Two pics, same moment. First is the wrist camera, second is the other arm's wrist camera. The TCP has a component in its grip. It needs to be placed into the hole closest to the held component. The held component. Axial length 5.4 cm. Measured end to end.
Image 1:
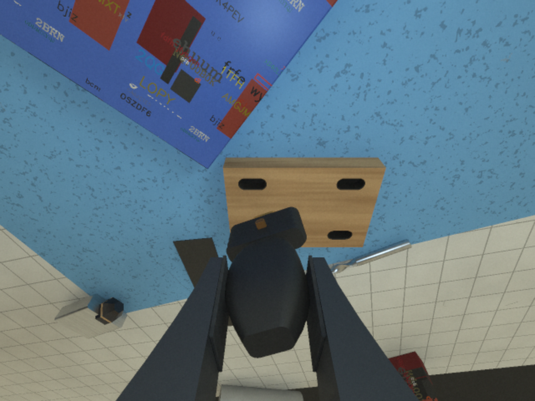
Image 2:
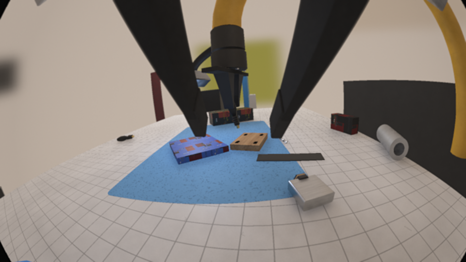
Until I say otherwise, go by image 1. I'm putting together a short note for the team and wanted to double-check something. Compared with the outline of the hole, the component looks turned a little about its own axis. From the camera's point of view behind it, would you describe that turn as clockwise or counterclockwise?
Counterclockwise

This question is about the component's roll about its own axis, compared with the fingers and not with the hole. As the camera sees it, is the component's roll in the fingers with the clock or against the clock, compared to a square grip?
against the clock

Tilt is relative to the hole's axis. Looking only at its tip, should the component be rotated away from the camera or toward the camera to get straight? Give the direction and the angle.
Toward the camera, 14°

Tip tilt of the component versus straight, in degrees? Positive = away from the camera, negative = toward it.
+14°

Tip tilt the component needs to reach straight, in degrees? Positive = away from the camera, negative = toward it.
-14°

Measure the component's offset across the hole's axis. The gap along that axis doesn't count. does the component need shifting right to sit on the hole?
no

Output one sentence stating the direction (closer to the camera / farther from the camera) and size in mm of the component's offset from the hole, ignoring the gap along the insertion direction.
The component is 1.2 mm farther from the camera.

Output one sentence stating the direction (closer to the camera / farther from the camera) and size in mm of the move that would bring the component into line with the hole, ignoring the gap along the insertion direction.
Move it 1.2 mm closer to the camera.

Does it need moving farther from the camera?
No.
